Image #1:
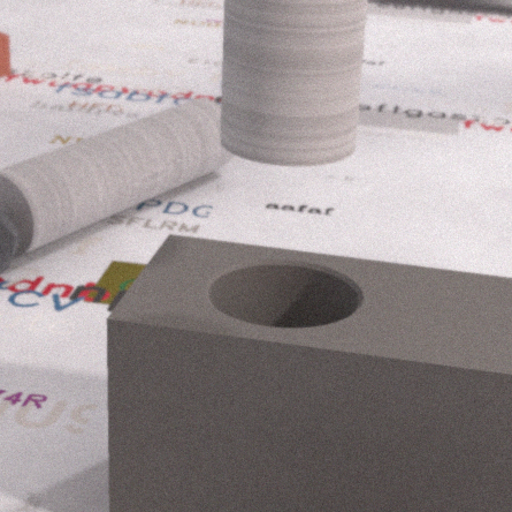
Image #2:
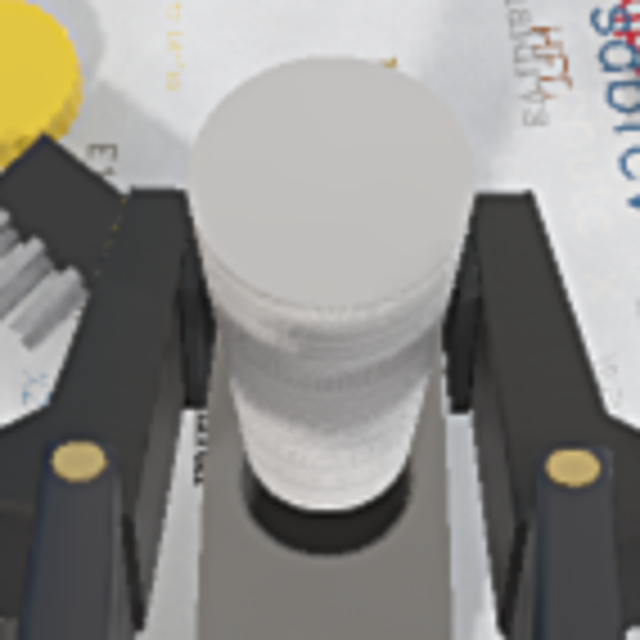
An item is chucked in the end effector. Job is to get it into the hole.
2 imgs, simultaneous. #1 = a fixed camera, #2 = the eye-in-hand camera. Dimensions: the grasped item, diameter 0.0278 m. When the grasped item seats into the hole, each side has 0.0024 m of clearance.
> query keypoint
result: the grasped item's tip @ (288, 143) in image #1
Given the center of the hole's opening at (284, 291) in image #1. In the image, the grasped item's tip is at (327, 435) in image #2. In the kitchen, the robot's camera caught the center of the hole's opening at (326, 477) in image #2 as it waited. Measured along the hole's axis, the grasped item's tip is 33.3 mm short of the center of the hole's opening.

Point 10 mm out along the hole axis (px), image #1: (286, 249)
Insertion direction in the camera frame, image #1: [-0.06, 0.89, 0.46]
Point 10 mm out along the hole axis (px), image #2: (326, 467)
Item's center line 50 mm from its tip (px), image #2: (328, 354)
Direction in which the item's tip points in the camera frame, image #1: [-0.06, 0.89, 0.46]
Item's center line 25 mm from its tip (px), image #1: (294, 20)
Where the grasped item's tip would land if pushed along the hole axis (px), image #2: (326, 472)
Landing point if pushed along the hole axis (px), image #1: (279, 291)
